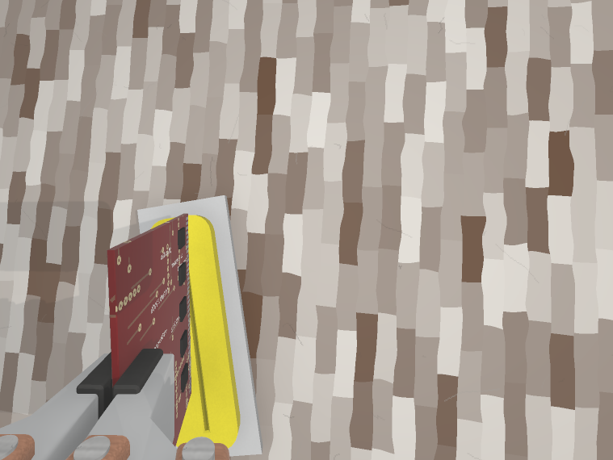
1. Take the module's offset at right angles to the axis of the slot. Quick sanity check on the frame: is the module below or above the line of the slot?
Above
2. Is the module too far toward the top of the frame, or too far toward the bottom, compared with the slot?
Too far toward the top
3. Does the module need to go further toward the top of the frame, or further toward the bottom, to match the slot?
Further toward the bottom
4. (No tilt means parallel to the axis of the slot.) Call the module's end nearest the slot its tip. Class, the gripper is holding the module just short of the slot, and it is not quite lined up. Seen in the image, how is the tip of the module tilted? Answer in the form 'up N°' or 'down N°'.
up 8.7°
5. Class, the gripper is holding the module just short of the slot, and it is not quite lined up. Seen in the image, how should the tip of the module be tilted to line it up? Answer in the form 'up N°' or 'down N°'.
down 8.7°
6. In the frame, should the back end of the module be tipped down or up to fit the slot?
up
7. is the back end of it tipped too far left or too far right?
right
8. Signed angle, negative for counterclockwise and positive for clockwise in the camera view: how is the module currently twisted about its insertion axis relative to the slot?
9.1°
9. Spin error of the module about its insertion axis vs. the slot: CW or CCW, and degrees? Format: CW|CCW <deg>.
CW 9.1
